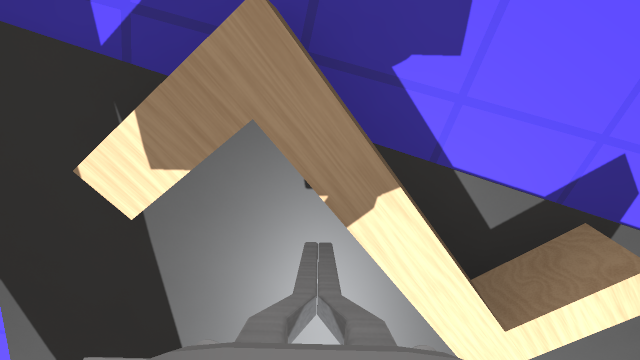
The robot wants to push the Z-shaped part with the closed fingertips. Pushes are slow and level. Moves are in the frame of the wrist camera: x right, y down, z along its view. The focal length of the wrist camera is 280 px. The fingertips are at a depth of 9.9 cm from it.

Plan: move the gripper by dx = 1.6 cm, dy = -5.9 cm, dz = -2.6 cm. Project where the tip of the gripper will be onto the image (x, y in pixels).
[378, 51]

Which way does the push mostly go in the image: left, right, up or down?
up

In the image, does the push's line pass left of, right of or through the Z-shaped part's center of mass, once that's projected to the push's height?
Left of it

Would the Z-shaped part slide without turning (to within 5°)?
No
